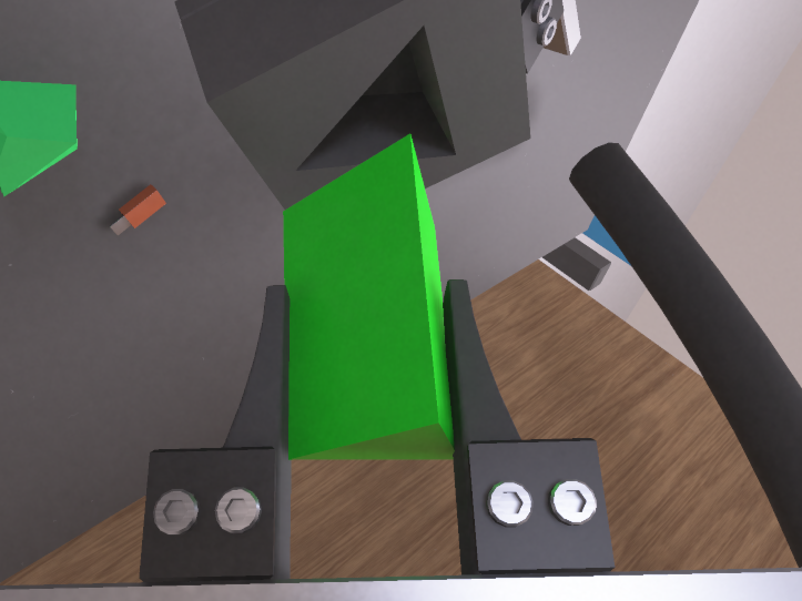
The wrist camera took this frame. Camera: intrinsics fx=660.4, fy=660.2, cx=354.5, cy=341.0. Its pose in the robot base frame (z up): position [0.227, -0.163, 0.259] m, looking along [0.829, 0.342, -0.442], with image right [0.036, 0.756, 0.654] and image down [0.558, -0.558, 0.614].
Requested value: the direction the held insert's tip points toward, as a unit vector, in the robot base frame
[-0.24, 0.60, -0.76]
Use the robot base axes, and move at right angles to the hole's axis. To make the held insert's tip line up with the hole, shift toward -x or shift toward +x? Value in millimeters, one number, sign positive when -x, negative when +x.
4.5
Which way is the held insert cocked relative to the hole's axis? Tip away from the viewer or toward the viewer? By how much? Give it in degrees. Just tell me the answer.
1° toward
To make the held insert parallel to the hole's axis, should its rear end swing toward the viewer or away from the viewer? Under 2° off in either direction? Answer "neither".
neither
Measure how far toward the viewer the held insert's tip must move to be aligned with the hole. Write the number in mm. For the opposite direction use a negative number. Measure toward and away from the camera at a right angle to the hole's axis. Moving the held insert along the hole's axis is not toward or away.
2.2
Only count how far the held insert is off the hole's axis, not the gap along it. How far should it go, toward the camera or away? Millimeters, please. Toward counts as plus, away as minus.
+2.2 mm
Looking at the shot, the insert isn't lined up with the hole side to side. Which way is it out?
Left
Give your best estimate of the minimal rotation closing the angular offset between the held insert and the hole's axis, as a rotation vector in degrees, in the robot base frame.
[-15, -7, -1]
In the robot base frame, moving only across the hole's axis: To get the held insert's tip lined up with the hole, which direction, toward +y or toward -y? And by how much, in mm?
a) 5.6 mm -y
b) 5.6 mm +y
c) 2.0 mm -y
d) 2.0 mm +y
b
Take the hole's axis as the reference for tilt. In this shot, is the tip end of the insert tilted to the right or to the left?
It's tilted to the right.
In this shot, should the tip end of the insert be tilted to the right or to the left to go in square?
It should be tilted to the left.
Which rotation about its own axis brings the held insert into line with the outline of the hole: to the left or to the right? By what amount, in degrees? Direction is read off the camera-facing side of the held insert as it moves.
3° left
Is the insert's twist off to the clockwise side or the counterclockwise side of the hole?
clockwise
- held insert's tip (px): (375, 194)
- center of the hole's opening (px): (392, 123)
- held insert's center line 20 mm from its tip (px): (383, 304)
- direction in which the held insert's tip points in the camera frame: [-0.05, -0.94, 0.35]
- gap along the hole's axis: 10.0 mm
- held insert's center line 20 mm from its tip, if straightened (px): (418, 292)
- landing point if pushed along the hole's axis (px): (356, 151)
